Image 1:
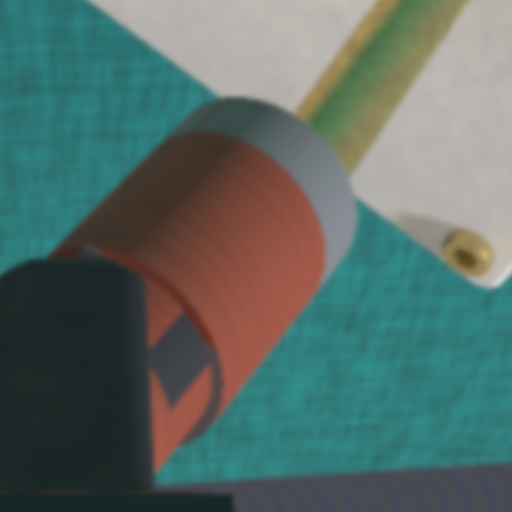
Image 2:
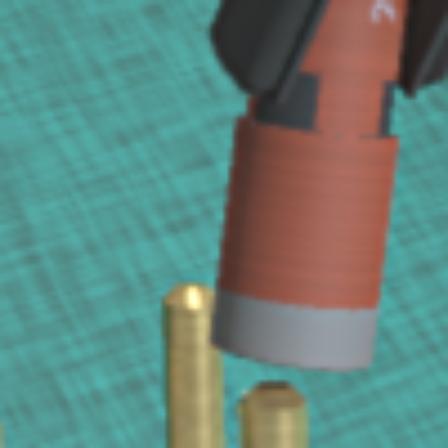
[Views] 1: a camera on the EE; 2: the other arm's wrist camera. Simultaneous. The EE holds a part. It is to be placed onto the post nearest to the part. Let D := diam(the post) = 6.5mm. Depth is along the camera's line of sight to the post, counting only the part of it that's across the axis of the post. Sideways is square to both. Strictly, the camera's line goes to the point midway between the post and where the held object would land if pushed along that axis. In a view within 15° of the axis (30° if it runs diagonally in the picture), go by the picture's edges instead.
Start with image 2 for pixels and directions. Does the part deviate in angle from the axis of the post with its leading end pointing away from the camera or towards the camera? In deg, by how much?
towards, 6 deg
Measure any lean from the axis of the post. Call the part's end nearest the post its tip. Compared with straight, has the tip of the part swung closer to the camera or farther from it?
closer
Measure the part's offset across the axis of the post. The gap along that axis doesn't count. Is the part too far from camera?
Yes
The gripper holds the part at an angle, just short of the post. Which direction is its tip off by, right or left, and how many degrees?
Left, 8 degrees
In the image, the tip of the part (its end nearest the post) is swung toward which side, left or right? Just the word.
left
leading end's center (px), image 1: (263,186)
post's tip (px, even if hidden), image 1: (286,196)
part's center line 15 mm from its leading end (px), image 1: (167,295)
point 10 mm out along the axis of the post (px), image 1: (224,283)
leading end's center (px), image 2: (289,354)
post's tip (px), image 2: (272,385)
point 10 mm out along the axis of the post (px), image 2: (269,280)
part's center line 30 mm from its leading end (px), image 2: (328,37)
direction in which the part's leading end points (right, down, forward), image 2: [-0.12, 0.99, 0.01]
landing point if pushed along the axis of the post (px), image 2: (290,378)
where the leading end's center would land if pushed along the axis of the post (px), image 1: (277,167)
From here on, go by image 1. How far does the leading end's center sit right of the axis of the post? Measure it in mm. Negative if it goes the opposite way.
-1.8
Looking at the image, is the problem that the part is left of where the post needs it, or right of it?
It's left of it.
